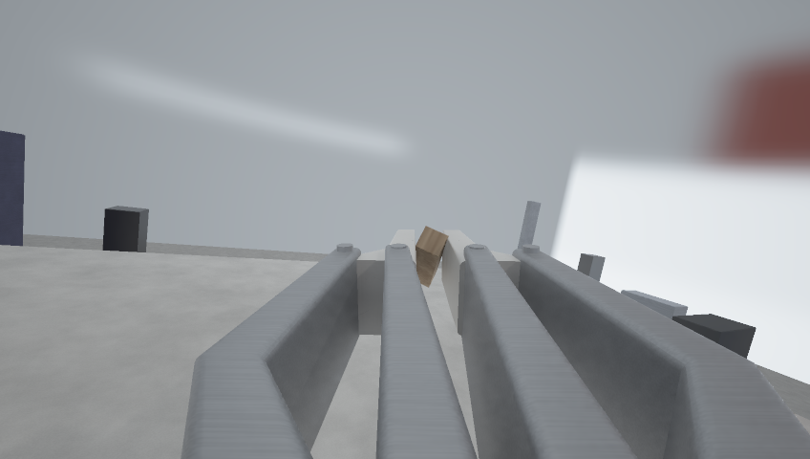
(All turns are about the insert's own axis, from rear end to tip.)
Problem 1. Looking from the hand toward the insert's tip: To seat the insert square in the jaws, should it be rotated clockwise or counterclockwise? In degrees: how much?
Counterclockwise, 26 degrees
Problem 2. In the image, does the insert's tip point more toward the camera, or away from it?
Away
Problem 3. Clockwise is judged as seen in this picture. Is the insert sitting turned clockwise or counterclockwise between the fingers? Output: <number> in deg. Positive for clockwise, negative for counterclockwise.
26
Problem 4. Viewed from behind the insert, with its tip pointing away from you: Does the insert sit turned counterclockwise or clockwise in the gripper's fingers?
Clockwise
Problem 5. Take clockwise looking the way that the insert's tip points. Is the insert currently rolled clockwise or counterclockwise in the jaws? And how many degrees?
Clockwise, 26 degrees
